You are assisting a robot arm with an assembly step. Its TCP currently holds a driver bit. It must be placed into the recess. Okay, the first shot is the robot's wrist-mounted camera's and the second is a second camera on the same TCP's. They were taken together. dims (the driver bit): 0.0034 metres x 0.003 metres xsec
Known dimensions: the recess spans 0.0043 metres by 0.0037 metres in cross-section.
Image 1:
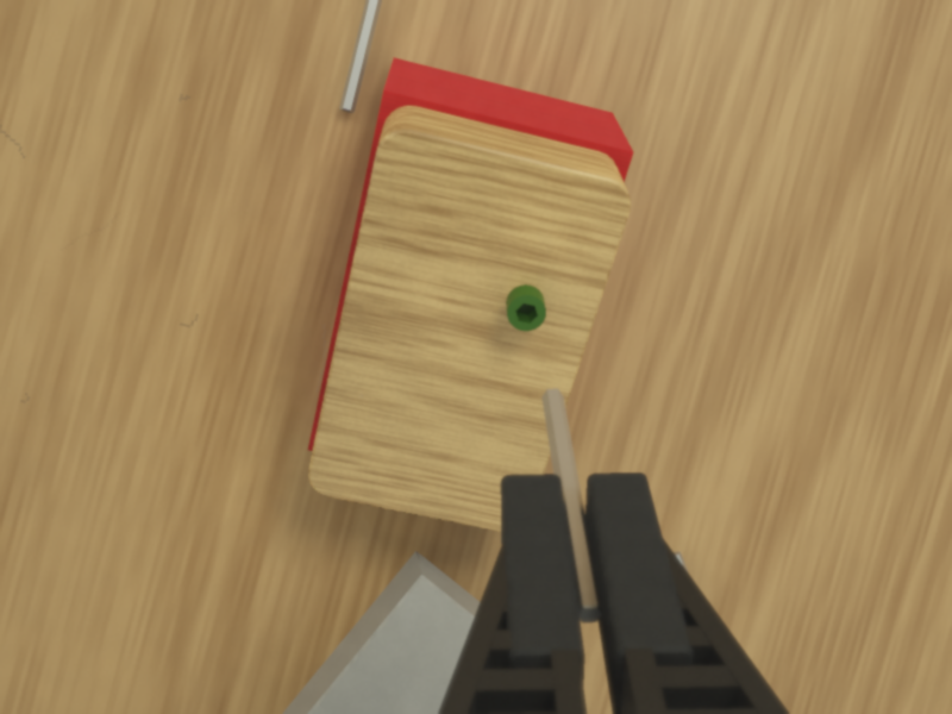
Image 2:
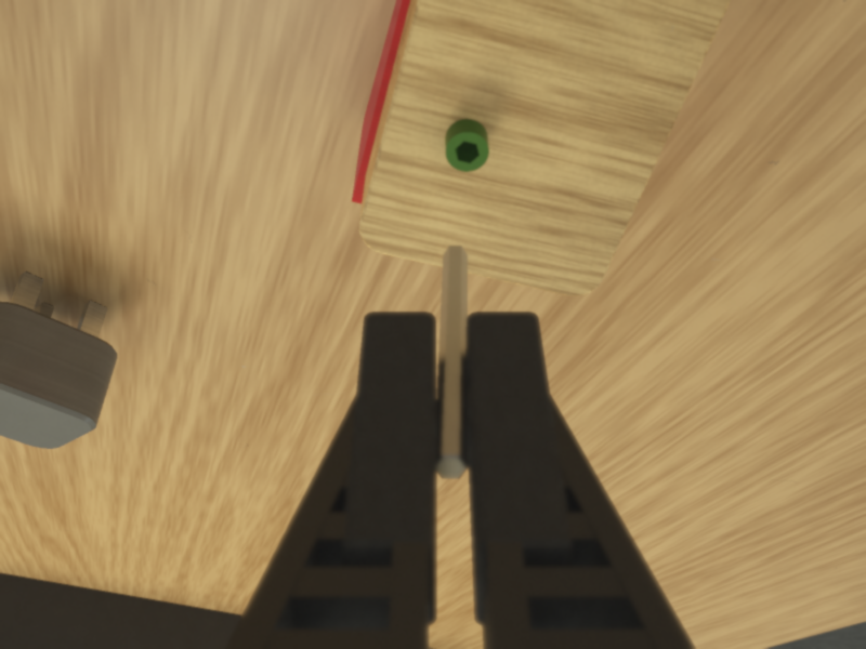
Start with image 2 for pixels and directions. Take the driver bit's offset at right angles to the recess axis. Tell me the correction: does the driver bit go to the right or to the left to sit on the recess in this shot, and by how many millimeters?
To the right, 2 millimeters
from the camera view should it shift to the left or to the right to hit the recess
to the right
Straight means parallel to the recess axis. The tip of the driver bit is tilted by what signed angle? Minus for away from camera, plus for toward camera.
-6°
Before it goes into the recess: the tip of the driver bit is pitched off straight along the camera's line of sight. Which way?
Away from the lens
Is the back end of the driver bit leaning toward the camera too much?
Yes
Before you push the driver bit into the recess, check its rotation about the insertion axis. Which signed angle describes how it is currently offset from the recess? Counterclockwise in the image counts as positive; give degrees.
+15°
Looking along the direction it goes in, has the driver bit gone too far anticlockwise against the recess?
Yes
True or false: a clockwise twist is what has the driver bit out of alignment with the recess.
False
